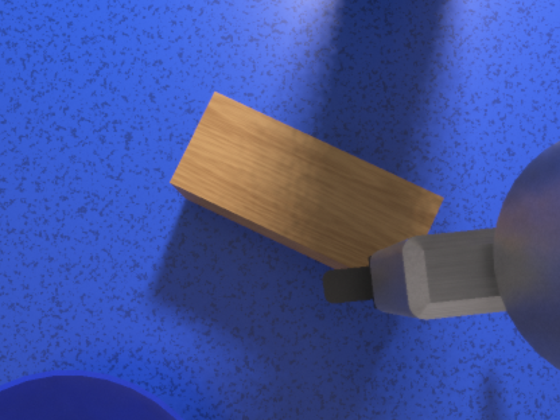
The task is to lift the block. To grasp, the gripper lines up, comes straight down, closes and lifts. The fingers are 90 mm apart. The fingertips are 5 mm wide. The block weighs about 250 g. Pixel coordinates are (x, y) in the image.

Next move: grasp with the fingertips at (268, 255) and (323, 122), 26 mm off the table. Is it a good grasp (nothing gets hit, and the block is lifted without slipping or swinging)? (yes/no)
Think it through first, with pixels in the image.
Way in: clear.
The fingers overlap it by 23 mm from their tips.
Width at the pads: 58 mm
Once gripped, the pads press on it head-on.
Weight: about 250 g
Center of mass: (304, 198), 8 mm horizontally from the middle of where it's gripped
The pads can hold that.
Answer: yes
